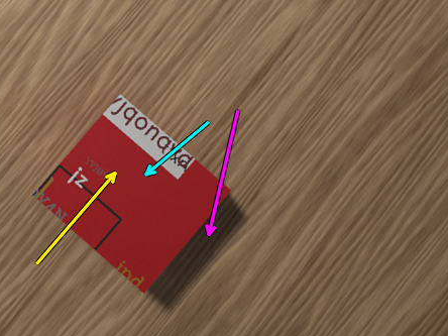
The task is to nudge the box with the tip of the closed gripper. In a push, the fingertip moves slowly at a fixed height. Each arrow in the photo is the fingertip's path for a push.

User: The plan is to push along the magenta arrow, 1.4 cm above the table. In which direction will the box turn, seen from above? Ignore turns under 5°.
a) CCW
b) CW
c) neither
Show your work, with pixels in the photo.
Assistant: The push goes from (237, 111) to (208, 234).
In the photo, it goes mostly down.
The center of mass is at (133, 187).
The push's line passes right of the center of mass.
Pushing down, right of the center of mass, turns it clockwise.
Answer: b
